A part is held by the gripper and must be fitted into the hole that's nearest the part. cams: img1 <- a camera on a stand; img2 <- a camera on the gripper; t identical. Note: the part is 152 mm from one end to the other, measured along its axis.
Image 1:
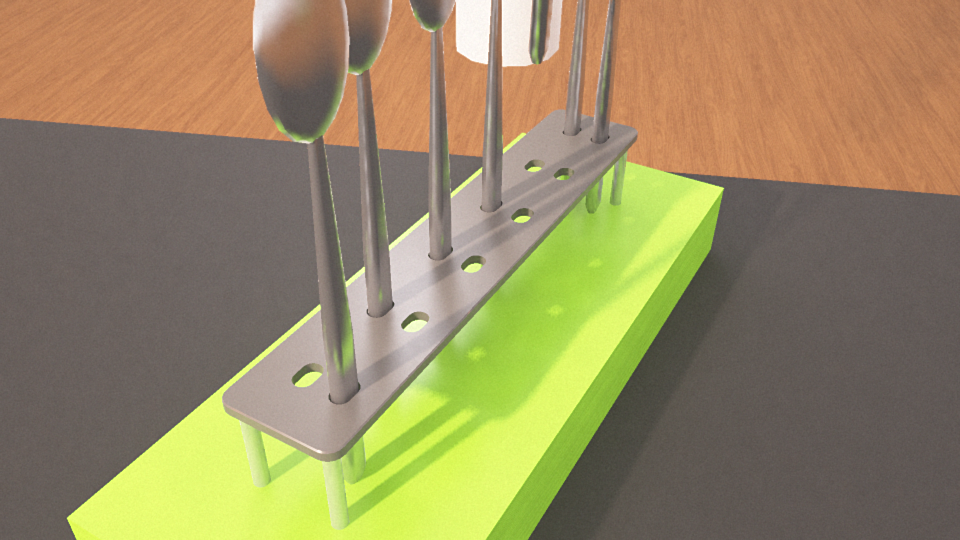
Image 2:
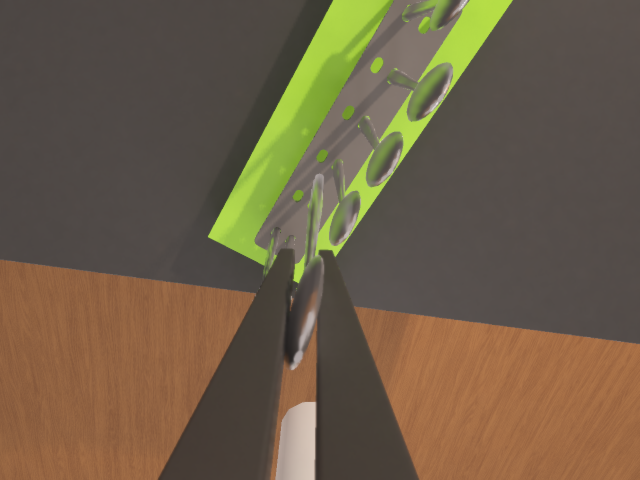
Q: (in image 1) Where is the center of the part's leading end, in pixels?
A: (537, 60)
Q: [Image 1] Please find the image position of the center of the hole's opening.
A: (522, 215)
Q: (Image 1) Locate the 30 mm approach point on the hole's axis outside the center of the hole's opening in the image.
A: (526, 138)
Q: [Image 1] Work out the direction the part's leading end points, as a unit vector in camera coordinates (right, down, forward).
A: [-0.04, 0.79, 0.61]
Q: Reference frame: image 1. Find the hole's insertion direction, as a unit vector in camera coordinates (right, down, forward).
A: [-0.01, 0.80, 0.59]
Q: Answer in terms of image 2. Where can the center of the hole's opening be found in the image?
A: (322, 156)
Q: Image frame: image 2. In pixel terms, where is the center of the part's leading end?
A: (318, 179)
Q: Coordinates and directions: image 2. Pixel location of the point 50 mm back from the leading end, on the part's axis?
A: (315, 209)
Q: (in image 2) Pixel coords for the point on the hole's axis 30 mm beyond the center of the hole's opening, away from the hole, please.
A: (322, 168)
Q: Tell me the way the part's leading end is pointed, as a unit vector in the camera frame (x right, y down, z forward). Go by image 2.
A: [0.03, -0.41, 0.91]
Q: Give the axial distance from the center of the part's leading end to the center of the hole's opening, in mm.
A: 57.6 mm
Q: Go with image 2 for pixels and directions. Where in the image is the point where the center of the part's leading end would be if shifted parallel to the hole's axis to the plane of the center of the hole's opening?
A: (319, 154)
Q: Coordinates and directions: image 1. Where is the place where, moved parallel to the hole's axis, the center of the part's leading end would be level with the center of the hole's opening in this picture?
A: (528, 217)
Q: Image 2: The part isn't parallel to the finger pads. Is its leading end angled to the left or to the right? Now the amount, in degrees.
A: right, 1.5°
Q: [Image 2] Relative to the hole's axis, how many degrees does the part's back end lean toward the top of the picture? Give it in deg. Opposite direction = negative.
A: 1.2
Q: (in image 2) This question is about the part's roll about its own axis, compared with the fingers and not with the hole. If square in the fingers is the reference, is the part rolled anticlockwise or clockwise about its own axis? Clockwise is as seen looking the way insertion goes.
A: clockwise
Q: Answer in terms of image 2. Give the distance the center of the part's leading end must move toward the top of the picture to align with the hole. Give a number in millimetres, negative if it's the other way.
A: -1.2
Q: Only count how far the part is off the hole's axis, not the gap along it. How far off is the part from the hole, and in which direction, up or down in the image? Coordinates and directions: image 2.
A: 1.2 mm up
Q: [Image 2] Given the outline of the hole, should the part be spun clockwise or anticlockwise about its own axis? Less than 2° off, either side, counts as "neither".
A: clockwise
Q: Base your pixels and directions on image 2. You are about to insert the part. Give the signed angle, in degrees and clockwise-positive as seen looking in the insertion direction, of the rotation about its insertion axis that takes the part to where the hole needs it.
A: +10.3°
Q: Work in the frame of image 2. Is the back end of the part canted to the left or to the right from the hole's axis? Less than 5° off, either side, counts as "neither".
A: neither
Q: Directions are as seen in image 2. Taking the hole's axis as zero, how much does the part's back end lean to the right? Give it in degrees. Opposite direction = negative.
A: -1.5
